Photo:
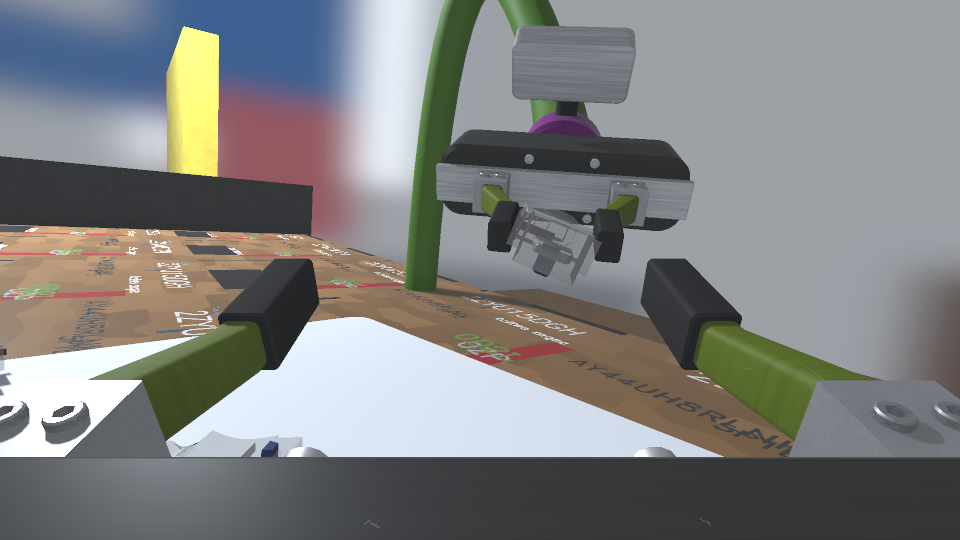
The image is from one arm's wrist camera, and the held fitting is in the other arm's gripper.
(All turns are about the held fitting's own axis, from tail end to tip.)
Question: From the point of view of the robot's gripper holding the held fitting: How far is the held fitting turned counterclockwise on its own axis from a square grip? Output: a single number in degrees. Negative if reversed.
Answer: 18
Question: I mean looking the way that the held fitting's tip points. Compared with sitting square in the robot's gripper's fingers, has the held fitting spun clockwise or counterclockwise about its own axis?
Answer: Counterclockwise
